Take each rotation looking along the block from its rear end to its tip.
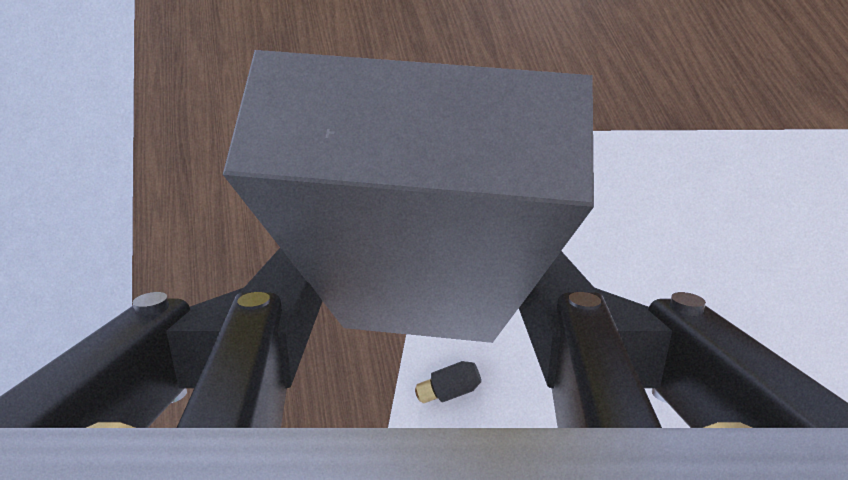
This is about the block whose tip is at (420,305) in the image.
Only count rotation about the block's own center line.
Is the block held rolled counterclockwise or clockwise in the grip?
Clockwise
